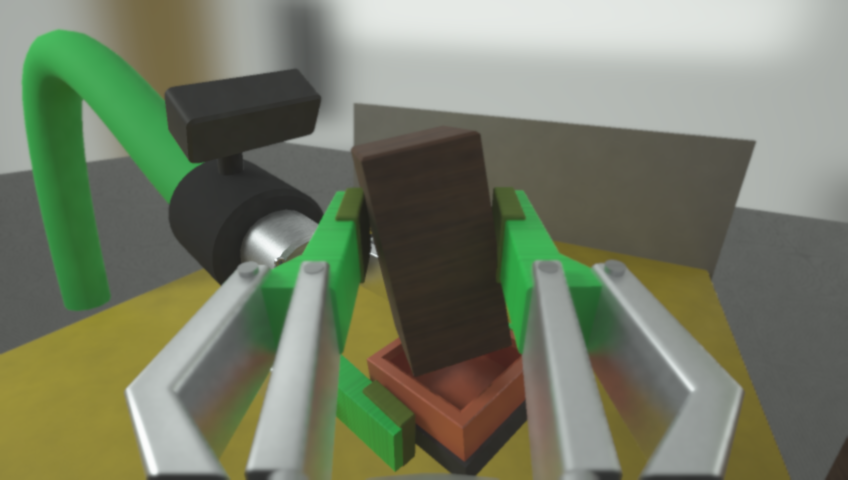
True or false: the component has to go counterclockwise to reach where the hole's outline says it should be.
True.

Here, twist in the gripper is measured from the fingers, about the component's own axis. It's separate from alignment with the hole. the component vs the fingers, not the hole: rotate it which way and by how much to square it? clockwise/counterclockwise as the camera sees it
clockwise, 15°

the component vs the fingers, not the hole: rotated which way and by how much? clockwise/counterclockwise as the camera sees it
counterclockwise, 15°

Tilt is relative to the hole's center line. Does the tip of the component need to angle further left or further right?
Further left

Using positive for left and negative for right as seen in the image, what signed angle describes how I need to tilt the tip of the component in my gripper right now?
7°

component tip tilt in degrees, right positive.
7

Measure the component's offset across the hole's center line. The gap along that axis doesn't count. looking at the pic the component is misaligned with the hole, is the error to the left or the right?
to the left

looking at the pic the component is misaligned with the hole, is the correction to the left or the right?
to the right

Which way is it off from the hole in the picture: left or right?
Left

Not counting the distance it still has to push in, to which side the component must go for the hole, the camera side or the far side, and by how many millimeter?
To the camera side, 1.9 mm.

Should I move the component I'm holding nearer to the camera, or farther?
I should move it nearer.

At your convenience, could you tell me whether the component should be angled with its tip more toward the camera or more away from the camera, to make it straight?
Away

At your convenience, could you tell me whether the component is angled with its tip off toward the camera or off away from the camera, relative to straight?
Toward

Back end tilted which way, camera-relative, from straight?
Away from the camera.
